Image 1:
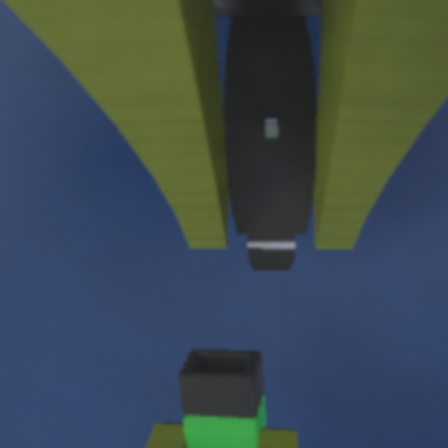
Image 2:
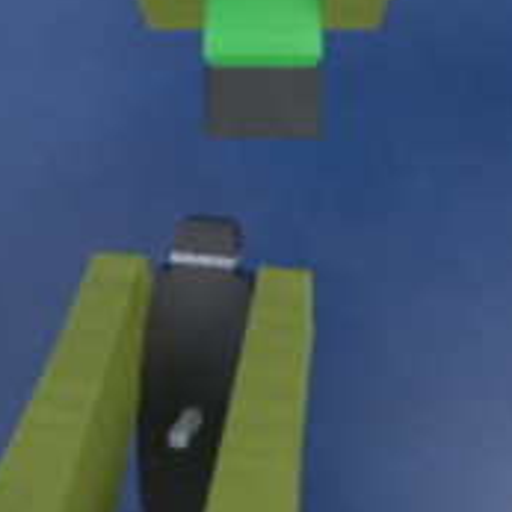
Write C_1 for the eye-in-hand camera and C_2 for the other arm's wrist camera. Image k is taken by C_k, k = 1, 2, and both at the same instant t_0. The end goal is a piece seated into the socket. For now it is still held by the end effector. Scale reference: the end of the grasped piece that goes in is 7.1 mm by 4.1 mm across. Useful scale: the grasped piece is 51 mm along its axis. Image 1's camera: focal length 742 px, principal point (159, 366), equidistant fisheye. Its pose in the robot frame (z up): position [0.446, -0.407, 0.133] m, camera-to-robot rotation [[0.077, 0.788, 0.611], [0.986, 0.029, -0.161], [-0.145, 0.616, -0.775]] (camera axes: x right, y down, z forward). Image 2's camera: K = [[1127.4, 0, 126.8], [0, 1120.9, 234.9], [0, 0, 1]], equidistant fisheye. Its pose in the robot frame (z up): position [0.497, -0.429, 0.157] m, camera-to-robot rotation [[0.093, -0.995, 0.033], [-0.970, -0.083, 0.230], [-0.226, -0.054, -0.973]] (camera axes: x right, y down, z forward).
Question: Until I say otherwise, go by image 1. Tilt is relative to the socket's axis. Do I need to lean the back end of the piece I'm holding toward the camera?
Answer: Yes.
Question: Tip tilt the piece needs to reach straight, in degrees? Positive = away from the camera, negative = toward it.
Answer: +5°
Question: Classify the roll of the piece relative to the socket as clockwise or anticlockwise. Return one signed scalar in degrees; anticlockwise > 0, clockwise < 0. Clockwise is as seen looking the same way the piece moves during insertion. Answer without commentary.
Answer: 9
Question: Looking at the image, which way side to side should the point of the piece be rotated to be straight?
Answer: Right
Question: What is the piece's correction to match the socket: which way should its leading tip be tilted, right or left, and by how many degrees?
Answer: Right, 4 degrees
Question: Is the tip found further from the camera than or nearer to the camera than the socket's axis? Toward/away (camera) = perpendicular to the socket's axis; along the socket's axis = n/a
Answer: Further
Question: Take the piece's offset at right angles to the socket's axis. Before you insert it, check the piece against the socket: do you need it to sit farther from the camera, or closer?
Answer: Closer
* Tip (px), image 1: (271, 268)
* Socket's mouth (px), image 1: (220, 362)
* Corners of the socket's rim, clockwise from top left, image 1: (198, 353), (249, 355), (243, 371), (190, 369)
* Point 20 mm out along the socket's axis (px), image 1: (207, 232)
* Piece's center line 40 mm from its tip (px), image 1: (267, 2)
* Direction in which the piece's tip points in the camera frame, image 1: [0.05, 0.91, 0.42]
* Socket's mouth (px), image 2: (262, 138)
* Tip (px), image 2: (208, 219)
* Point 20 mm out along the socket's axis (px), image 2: (260, 340)
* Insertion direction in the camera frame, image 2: [0.00, -1.00, -0.08]
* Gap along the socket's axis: 8.9 mm
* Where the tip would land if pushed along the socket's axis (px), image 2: (208, 139)
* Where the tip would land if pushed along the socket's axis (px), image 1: (274, 319)
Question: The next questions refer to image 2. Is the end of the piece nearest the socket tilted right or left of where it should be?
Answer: right
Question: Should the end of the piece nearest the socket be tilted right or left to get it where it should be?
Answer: left
